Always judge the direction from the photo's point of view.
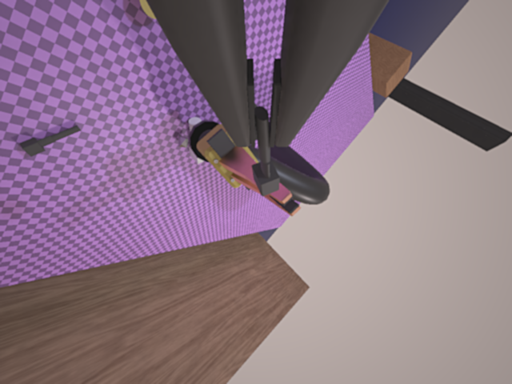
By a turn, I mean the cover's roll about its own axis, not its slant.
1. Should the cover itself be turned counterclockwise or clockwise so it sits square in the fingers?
Clockwise
